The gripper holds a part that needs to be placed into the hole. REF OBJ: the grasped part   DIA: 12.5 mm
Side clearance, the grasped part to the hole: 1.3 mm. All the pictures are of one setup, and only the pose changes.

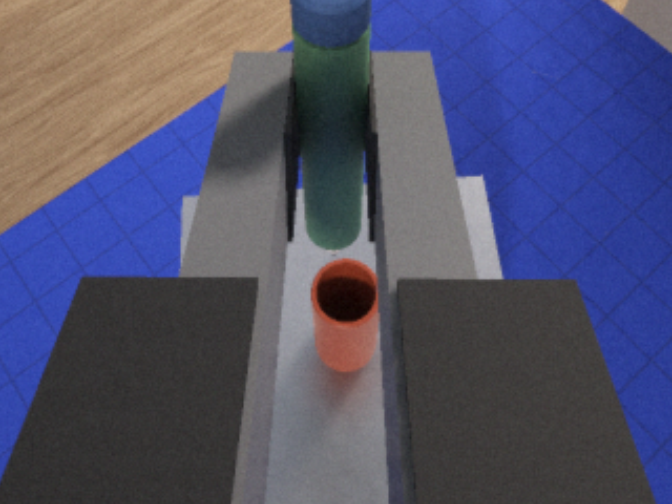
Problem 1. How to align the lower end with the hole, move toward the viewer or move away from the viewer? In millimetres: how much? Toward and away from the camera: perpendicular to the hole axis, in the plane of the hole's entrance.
toward, 4.0 mm

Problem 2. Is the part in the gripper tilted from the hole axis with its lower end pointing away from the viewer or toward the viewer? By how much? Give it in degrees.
toward, 2°

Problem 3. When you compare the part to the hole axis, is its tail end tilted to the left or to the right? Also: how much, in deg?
0°

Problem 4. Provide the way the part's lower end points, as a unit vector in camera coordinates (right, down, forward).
[0.01, 0.63, 0.78]

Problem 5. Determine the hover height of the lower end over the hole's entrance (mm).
15.5 mm

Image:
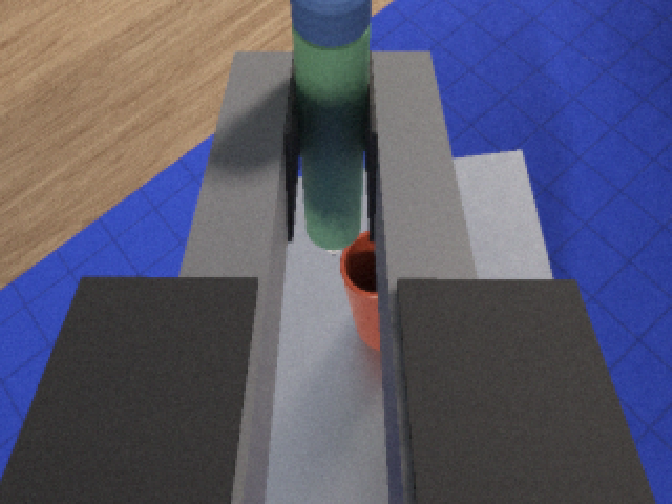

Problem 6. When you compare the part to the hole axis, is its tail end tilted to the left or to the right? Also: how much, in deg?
right, 6°

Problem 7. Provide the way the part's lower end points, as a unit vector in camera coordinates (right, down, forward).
[0.01, 0.63, 0.78]

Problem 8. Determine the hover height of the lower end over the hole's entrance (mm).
8.9 mm

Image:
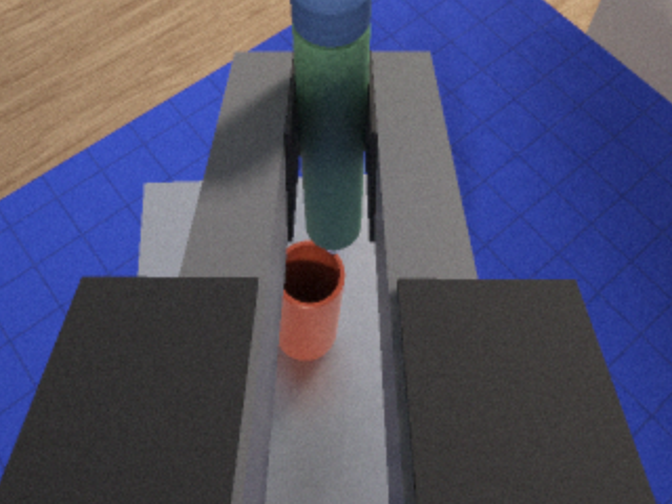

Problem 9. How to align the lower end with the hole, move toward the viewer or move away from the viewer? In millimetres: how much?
toward, 1.0 mm

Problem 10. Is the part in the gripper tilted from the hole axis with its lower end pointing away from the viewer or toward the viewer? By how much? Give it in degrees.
0°

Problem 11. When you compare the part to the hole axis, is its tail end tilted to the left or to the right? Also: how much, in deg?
left, 3°

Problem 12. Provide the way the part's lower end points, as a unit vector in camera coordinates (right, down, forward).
[0.01, 0.63, 0.78]

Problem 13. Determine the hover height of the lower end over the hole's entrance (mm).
10.9 mm

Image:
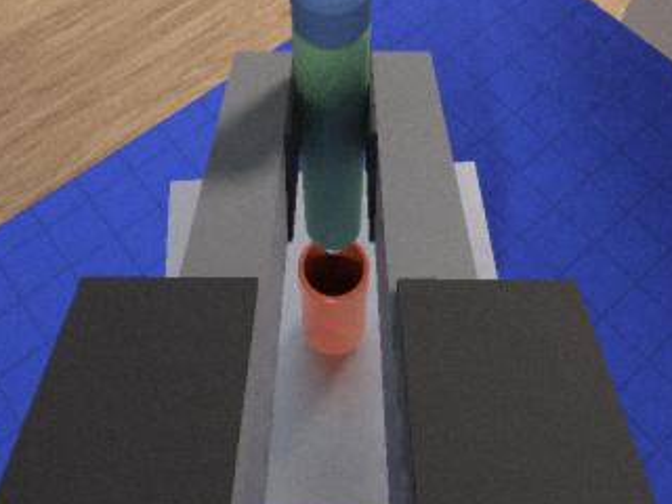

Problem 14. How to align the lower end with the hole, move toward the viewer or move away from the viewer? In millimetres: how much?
0.0 mm

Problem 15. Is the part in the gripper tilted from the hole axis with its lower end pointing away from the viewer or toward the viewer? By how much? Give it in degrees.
0°

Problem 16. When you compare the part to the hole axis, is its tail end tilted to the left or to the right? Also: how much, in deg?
0°

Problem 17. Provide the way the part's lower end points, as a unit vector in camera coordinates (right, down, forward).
[0.01, 0.63, 0.78]

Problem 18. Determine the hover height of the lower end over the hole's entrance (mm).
8.0 mm
